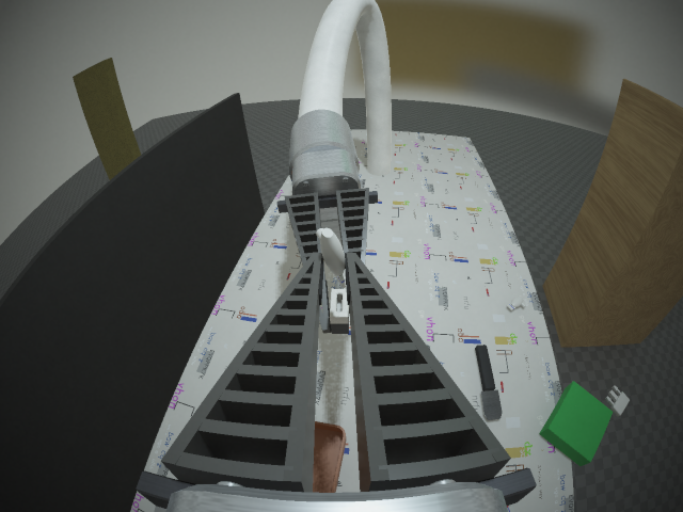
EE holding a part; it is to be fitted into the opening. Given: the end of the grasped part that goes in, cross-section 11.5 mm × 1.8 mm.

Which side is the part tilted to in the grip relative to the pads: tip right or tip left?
right

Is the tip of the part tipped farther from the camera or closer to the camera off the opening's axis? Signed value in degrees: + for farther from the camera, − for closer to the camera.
-4

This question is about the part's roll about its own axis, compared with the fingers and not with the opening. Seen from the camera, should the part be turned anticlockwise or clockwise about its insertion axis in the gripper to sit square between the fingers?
Clockwise

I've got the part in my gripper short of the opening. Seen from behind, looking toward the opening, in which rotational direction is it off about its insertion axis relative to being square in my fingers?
Counter-clockwise

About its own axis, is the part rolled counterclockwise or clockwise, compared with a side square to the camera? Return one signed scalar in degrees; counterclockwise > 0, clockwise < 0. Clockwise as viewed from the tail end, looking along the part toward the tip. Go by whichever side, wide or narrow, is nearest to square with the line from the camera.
14

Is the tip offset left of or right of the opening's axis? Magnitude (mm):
right, 1.3 mm

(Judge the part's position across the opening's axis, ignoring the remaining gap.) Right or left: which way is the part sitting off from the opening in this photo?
right

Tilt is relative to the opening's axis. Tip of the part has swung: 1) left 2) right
2

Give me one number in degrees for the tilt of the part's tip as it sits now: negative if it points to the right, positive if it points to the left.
-7°

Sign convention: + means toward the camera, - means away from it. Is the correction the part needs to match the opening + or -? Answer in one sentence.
The correction is -.

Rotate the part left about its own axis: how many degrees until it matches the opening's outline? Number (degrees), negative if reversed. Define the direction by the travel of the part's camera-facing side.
27

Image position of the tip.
(340, 281)

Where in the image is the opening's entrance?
(339, 302)

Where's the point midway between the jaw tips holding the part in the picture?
(334, 257)

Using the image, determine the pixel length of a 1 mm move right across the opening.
1.6

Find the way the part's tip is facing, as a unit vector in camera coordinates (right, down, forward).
[0.16, 0.69, 0.71]

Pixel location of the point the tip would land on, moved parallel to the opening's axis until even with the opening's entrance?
(341, 306)

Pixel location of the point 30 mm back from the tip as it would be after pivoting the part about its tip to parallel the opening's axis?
(337, 243)

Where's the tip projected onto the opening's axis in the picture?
(337, 277)

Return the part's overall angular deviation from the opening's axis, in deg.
8°
